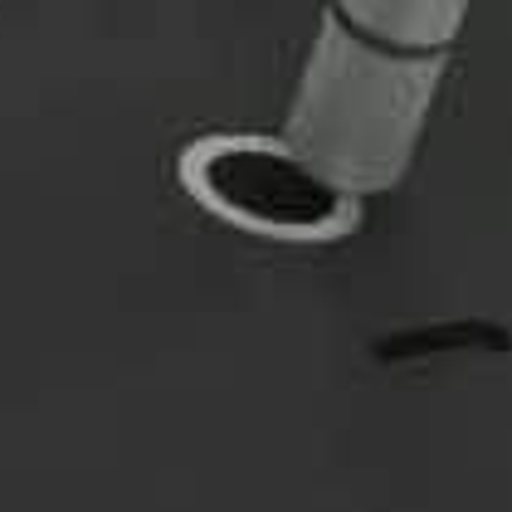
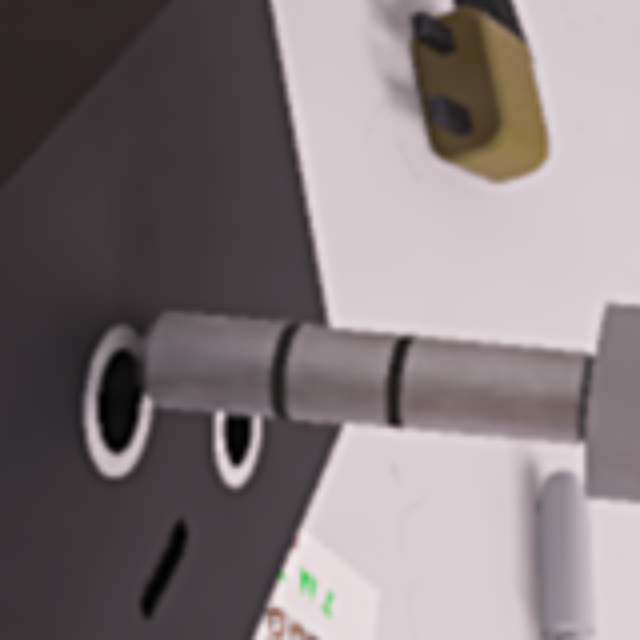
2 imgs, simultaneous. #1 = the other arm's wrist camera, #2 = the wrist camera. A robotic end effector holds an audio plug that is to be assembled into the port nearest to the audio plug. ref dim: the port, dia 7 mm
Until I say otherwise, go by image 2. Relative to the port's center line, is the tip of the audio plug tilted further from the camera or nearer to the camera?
nearer
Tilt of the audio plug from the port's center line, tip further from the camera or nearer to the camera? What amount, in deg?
nearer, 2°
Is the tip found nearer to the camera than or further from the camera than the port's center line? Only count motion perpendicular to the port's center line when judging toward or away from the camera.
further
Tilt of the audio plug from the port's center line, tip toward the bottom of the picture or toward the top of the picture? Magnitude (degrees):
up, 5°
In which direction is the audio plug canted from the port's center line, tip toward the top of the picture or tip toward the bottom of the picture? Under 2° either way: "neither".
up
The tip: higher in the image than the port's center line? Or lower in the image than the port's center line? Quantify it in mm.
higher, 2.9 mm
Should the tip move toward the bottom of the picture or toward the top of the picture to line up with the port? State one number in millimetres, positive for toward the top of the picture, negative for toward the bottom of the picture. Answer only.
-2.9
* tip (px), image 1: (337, 168)
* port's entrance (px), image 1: (271, 187)
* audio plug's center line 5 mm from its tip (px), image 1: (366, 88)
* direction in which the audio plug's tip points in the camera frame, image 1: [-0.29, 0.65, 0.70]
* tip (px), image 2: (150, 357)
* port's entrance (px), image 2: (119, 401)
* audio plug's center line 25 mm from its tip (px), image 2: (524, 392)
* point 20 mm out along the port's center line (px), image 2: (429, 405)
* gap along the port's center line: 0.3 mm
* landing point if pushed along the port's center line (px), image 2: (144, 357)
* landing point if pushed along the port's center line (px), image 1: (335, 174)
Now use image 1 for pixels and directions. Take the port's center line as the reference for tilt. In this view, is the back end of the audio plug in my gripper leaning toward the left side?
No
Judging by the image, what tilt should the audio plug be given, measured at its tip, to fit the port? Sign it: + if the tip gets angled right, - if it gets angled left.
3°
